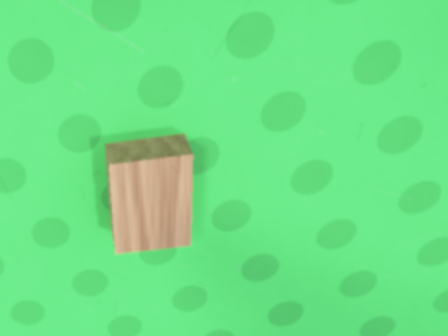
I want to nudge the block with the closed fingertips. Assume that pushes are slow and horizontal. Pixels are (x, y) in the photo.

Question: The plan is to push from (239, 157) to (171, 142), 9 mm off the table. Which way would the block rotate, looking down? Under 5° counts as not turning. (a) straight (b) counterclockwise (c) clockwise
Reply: b
